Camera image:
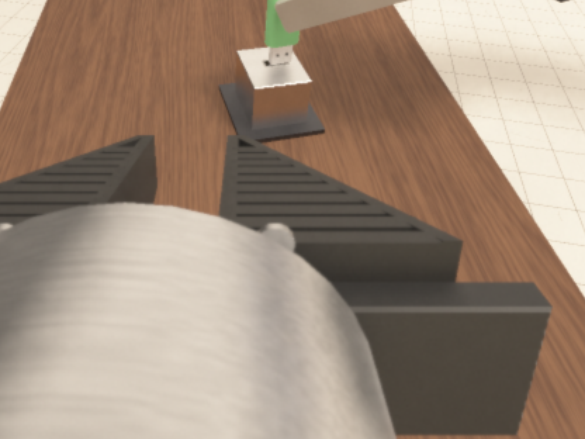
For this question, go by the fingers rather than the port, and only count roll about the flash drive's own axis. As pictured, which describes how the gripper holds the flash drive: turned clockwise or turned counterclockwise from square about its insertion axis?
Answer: It's held turned counterclockwise from square.

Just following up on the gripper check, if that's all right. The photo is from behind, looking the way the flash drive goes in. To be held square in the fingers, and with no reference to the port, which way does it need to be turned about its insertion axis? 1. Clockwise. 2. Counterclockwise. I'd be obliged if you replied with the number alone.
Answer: 1

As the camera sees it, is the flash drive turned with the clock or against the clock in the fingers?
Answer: against

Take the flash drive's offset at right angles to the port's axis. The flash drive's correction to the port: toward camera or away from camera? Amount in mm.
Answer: Away from camera, 4 mm.

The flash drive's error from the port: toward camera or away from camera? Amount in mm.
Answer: Toward camera, 4 mm.

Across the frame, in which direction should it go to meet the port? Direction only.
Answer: left
